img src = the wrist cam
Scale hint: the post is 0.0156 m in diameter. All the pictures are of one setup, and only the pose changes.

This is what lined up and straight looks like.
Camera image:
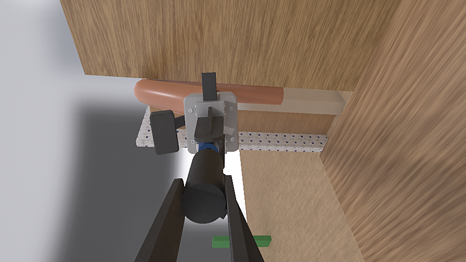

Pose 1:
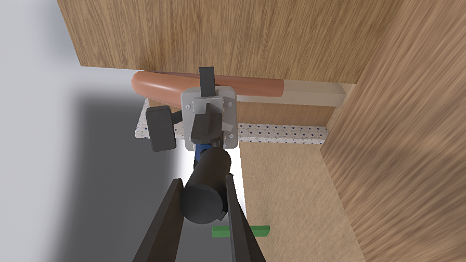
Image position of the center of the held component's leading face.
[216, 161]

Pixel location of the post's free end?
[205, 160]

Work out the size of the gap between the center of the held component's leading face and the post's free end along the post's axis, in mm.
1.4

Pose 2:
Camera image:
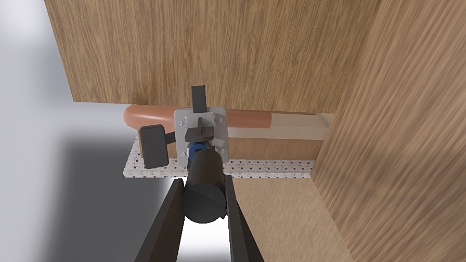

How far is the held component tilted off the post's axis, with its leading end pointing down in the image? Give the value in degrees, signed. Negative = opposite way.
-7

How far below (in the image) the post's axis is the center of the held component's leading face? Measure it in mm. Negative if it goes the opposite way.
+1.8

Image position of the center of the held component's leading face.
[207, 163]

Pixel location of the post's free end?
[198, 157]

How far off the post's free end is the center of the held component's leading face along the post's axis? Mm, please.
Hard to tell from nearly end-on: roughly 7 to 23 mm. A side view would help.

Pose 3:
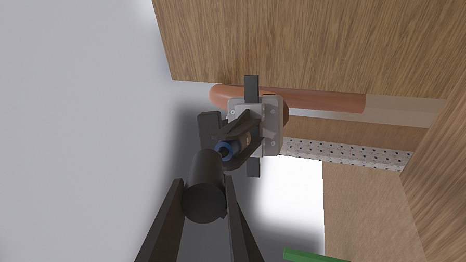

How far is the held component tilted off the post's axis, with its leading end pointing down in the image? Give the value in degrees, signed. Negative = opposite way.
-1

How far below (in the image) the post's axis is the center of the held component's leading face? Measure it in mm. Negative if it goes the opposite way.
+0.4

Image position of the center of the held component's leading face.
[207, 163]

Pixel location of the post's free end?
[218, 155]

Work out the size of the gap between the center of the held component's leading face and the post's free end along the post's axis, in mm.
14.7

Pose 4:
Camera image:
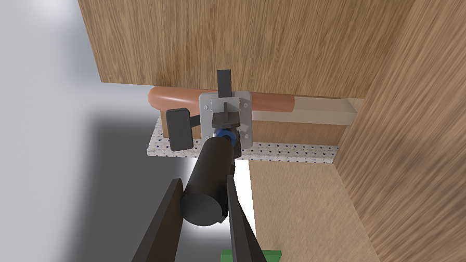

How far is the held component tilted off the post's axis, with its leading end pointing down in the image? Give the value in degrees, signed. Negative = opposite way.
-18

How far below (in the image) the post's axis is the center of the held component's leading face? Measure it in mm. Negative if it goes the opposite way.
+0.6

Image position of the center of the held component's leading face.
[218, 149]

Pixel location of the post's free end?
[225, 143]

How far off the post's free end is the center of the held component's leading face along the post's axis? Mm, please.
Hard to tell from nearly end-on: roughly 11 to 27 mm. A side view would help.
